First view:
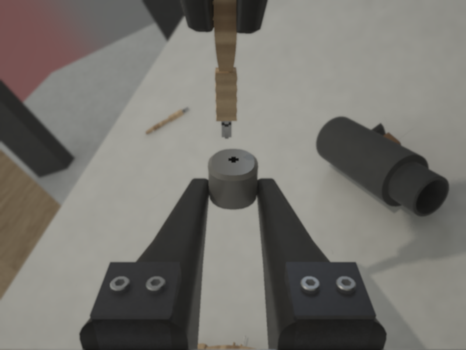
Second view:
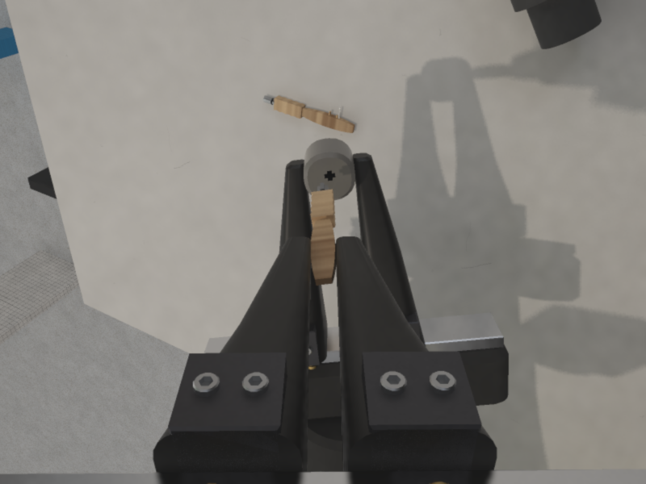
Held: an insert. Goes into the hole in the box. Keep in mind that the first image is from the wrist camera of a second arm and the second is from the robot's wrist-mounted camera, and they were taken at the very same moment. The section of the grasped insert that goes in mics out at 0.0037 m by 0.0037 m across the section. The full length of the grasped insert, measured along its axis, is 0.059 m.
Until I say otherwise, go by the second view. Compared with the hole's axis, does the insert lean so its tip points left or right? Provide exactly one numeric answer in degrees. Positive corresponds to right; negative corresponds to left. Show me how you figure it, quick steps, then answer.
Tip at [322, 187]
50 mm back along its center line: [323, 263]
If it were straight, that would be at [323, 264]
The difference has a component of 0.2 px right
At about 3.55 px/mm, that's 0.2 / 3.55 = 0.1 mm
Its rear end leans asin(0.1 / 50) = 0° that way
So: 0
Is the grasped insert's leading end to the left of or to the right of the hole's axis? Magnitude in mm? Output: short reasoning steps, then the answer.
Tip at [322, 187], hole at [329, 175]
Gap along the axis ≈ 10.4 mm
Pushed straight in, it lands at [322, 175]
Its miss has a component of 7.1 px left
Scale that way ≈ 2.66 px/mm
Offset = 7.1 / 2.66 = 2.7 mm
So: left, 2.7 mm
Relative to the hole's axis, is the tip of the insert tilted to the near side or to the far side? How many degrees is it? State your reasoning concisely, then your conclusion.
If it were straight, the insert would be seen about 26° from end-on
It's seen about 25° from end-on
Its rear end leans 26 - 25 = 1° to the near side, so its tip points to the far side
So: far side, 1°
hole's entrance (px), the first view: [233, 159]
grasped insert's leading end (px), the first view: [226, 136]
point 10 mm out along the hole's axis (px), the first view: [233, 137]
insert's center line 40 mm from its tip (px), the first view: [225, 27]
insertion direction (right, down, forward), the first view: [0.00, 0.78, 0.62]
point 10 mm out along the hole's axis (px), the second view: [330, 187]
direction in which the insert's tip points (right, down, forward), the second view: [0.00, -0.52, 0.86]
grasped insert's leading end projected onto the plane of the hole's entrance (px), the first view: [226, 158]
